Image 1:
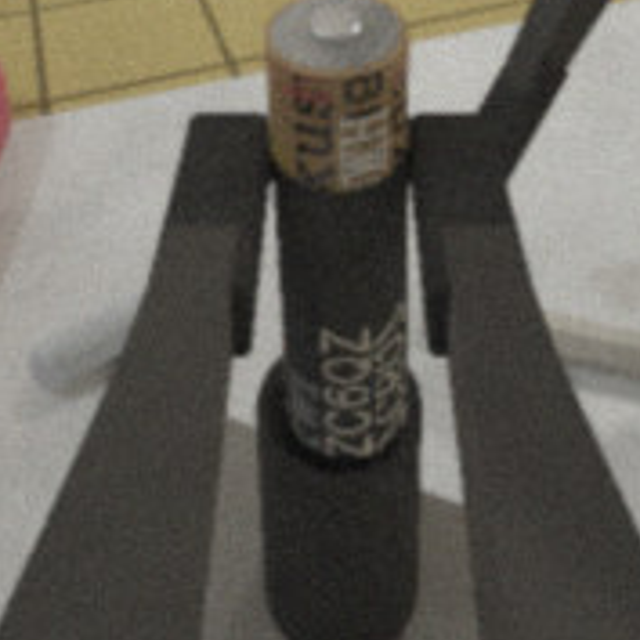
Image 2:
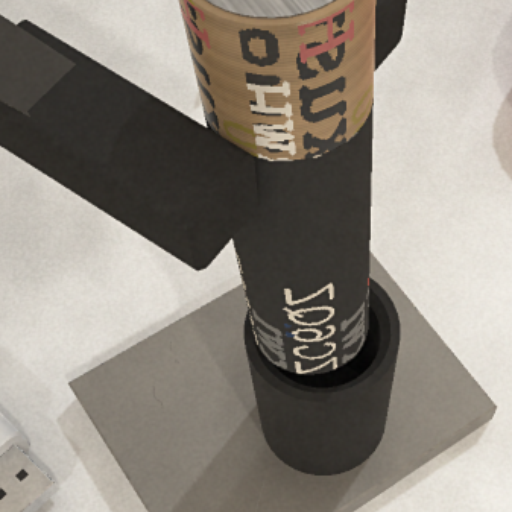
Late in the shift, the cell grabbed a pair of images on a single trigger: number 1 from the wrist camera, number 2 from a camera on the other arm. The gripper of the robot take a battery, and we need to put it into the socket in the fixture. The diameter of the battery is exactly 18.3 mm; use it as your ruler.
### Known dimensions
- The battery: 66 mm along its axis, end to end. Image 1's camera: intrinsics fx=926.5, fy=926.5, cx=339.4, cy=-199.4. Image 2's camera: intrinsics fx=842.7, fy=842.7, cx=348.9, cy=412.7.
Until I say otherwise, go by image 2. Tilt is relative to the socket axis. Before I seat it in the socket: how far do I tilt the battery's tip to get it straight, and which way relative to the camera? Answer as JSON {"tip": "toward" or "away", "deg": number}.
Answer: {"tip": "away", "deg": 2}
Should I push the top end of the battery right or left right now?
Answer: Right
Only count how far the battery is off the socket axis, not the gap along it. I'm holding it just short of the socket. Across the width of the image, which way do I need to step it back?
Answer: To the right.
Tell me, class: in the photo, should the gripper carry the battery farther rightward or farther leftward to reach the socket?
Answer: It should carry it farther rightward.
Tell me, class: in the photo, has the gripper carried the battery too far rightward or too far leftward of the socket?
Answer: It has carried it too far leftward.
